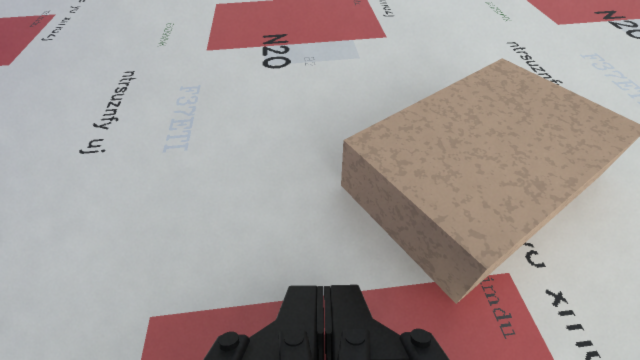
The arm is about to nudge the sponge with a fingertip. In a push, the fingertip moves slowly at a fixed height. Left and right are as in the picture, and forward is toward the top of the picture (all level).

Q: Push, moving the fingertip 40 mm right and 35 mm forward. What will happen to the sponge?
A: It slides along with almost no turn.
